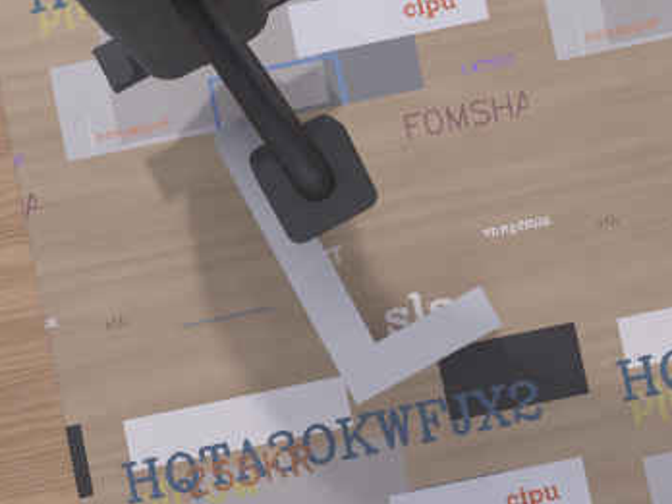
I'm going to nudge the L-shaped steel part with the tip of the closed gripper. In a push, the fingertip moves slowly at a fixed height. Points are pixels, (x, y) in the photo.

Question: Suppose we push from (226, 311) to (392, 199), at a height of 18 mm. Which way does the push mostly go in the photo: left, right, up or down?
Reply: right

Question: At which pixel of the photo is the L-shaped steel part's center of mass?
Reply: (342, 281)

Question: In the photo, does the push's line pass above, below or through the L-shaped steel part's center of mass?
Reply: Above it

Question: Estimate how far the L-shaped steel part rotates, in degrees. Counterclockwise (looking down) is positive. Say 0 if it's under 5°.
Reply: -45
